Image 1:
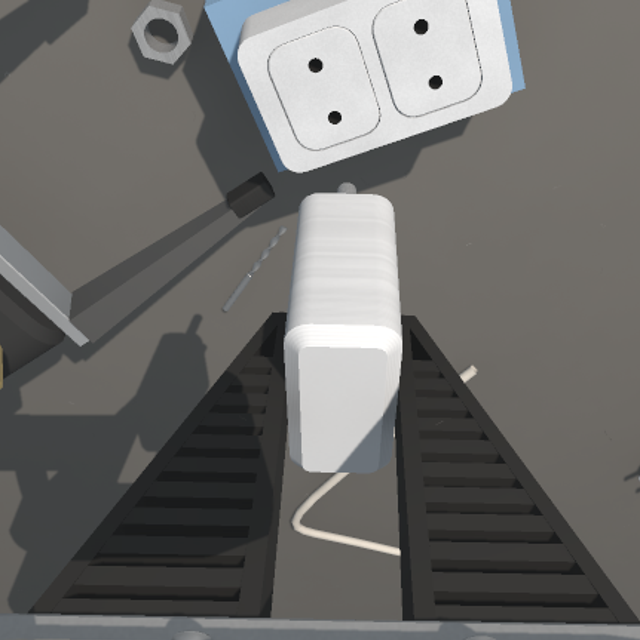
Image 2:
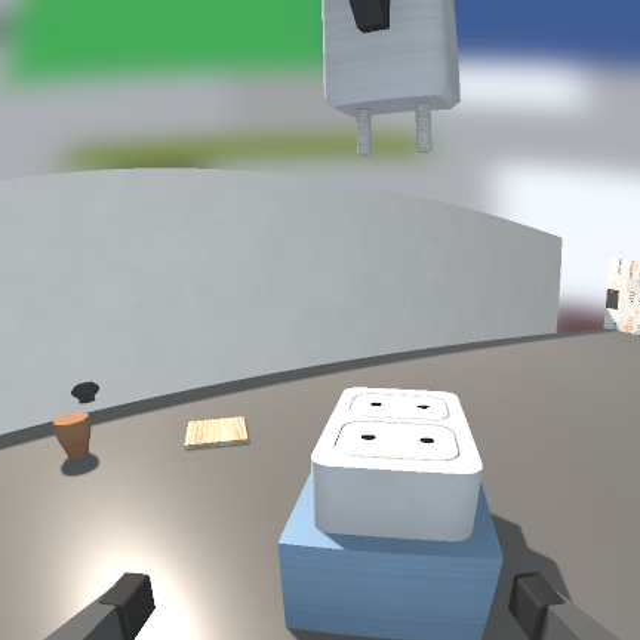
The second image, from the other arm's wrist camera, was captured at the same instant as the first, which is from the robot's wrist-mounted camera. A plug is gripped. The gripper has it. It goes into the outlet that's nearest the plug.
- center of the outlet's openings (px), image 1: [325, 92]
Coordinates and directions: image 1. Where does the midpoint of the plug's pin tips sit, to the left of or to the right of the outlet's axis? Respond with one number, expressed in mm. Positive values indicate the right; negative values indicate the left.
2.3
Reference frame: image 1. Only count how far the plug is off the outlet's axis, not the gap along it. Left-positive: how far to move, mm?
2.3 mm
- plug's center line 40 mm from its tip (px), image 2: [389, 39]
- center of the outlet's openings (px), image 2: [397, 438]
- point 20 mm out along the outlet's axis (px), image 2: [400, 378]
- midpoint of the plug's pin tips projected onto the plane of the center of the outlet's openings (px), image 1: [331, 80]
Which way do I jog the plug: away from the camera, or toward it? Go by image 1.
away
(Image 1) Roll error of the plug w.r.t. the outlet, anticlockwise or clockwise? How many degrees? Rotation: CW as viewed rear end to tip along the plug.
clockwise, 20°
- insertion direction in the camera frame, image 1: [-0.06, -0.67, 0.74]
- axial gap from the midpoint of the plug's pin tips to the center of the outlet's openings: 89.7 mm
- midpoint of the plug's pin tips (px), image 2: [393, 153]
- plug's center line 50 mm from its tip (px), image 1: [342, 368]
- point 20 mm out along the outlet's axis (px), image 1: [327, 117]
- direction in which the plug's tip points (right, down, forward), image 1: [0.00, -0.69, 0.73]
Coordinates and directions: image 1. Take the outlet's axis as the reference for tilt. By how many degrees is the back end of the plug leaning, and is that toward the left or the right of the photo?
4°, toward the left.
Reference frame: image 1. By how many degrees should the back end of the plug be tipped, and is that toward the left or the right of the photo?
4°, toward the right.
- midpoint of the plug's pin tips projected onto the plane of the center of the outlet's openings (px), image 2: [389, 434]
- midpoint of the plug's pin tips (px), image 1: [346, 224]
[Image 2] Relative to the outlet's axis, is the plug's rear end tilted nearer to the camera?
yes
